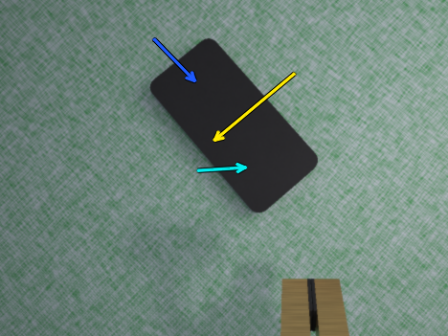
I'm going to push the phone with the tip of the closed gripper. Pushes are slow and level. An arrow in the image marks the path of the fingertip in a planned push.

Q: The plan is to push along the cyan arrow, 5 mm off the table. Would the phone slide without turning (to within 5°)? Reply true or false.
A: false

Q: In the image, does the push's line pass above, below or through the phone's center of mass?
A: Below it

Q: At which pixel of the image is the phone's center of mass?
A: (233, 124)

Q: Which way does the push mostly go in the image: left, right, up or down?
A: right

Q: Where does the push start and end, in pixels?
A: From (198, 170) to (245, 167)
